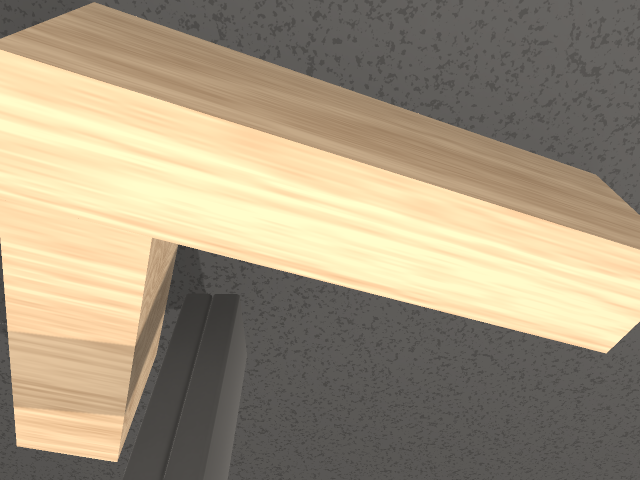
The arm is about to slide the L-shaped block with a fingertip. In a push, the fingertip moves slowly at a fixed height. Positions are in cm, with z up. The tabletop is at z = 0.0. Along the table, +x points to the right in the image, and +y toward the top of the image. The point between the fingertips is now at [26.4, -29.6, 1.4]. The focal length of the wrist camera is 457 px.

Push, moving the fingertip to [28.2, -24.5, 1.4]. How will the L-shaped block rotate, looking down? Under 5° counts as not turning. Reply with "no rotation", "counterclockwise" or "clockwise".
no rotation

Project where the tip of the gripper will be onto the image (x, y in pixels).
[287, 116]

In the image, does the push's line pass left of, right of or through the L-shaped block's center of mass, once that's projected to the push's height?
Through it

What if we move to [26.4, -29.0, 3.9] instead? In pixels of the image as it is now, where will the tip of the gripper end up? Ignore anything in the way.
[190, 397]

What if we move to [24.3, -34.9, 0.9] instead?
[177, 431]
